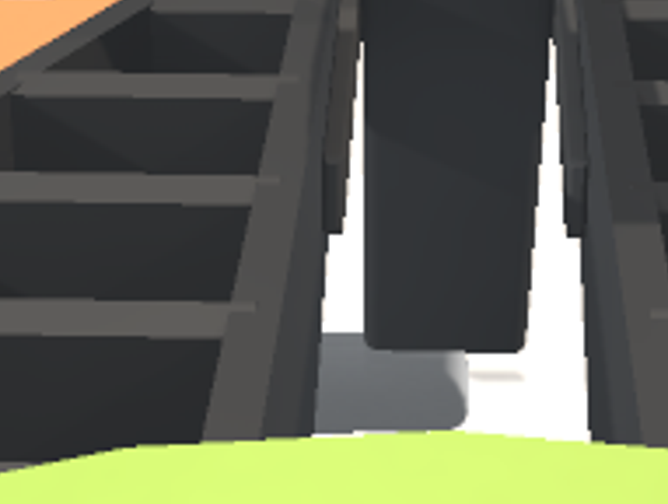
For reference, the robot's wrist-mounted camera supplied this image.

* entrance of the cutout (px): (380, 381)
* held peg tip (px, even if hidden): (445, 316)
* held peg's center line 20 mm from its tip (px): (452, 124)
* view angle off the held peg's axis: 30°
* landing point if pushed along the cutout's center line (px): (445, 343)
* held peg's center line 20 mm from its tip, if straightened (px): (447, 163)
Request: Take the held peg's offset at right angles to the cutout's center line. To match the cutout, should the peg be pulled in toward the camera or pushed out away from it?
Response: Pulled in
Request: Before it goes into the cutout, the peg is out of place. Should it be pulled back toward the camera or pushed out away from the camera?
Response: Pulled back
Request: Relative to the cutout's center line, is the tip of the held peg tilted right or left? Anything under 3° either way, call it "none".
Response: none
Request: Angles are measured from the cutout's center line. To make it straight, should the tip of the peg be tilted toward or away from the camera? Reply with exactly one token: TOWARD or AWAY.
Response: AWAY
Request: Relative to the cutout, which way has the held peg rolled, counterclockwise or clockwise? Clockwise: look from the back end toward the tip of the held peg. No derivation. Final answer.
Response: clockwise
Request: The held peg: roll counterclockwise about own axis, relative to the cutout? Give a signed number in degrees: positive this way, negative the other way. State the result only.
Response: -2
